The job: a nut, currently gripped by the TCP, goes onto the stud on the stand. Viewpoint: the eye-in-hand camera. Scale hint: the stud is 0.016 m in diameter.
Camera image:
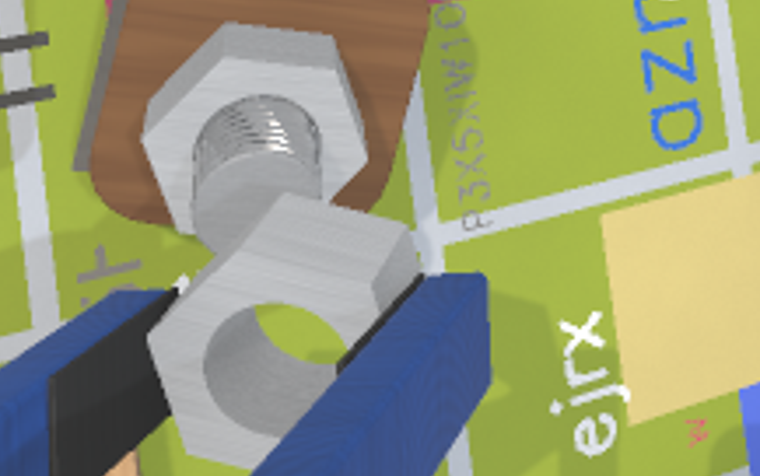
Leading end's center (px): (322, 302)
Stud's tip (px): (257, 208)
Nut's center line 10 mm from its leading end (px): (290, 351)
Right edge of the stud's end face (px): (317, 200)
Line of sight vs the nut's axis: 36 deg
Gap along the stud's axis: 18.5 mm
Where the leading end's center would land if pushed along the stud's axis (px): (317, 227)
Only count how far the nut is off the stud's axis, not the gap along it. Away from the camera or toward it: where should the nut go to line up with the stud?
Toward it
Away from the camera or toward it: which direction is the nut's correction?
Toward the camera.
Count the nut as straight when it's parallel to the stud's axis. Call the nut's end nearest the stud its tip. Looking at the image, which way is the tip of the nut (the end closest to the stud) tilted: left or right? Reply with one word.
right
